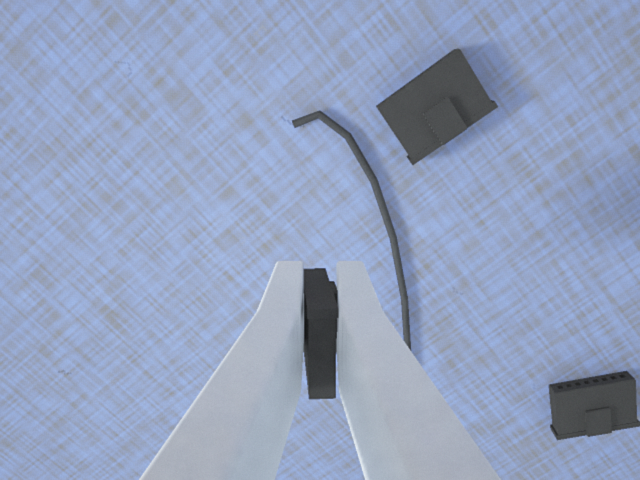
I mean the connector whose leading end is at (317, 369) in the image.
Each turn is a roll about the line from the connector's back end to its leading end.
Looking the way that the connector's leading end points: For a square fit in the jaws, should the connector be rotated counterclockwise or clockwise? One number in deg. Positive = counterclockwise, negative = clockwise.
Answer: -4
